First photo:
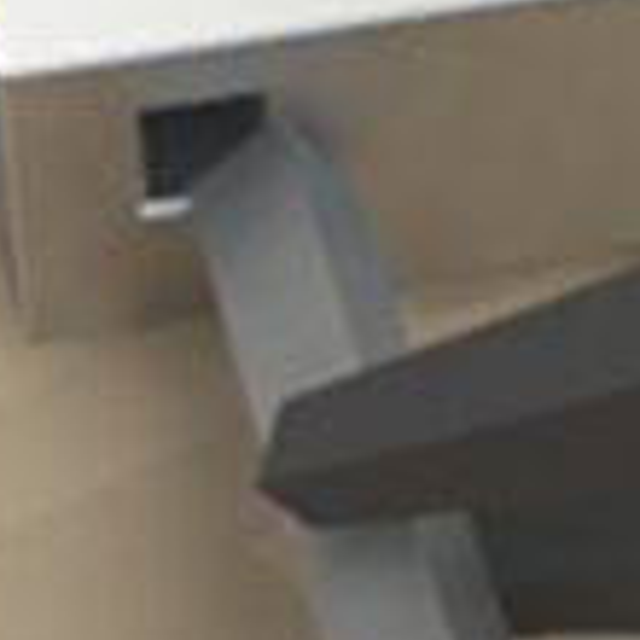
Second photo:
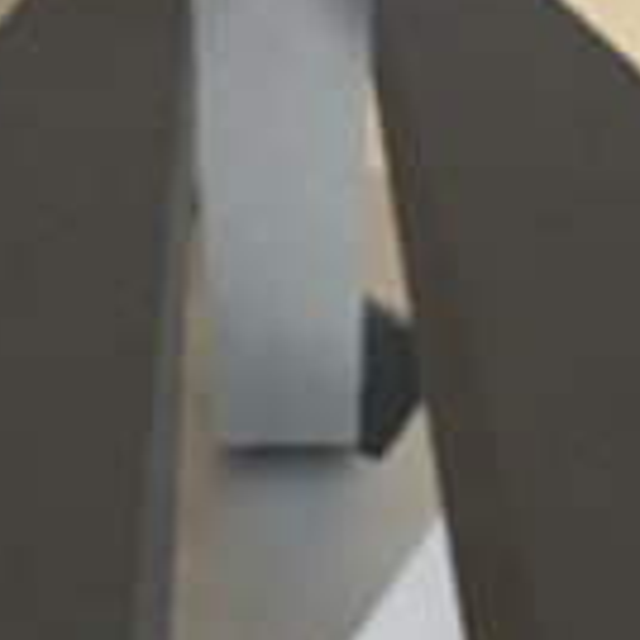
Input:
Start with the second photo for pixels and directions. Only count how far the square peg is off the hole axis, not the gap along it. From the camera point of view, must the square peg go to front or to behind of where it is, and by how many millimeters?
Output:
To behind, 1.7 mm
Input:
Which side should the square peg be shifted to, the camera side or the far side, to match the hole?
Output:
The far side, 1.7 mm.
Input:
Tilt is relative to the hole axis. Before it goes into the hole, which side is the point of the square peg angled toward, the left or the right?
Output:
It's angled toward the left.
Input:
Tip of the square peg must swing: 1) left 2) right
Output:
2
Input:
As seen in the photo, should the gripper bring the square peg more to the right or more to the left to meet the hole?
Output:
It should bring it more to the right.
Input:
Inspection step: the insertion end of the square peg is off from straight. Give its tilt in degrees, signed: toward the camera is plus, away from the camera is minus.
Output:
-2.7°
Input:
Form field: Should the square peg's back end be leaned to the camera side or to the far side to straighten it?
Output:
The back end should be leaned 2.7° to the far side.
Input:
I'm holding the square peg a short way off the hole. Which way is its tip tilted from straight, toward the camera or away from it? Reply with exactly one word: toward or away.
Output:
away
